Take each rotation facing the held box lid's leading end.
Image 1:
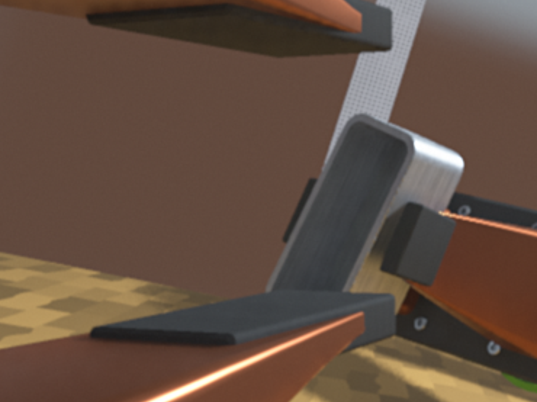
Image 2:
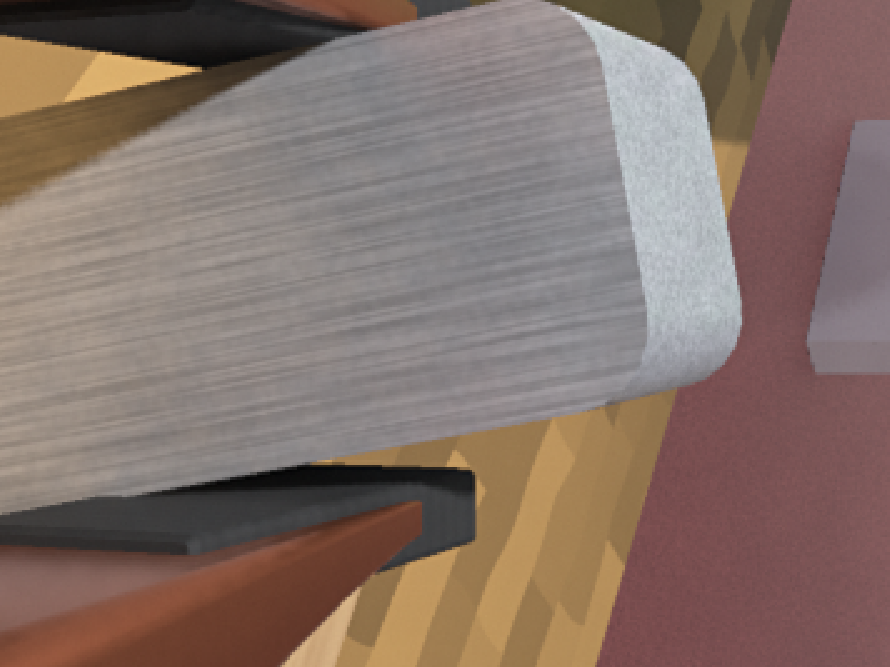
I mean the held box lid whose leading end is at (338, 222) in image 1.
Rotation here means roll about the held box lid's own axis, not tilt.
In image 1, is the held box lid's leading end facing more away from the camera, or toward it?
Toward

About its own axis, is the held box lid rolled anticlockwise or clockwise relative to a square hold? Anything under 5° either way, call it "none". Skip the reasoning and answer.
Clockwise

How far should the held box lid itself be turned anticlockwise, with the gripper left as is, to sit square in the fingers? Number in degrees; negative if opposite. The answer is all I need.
10
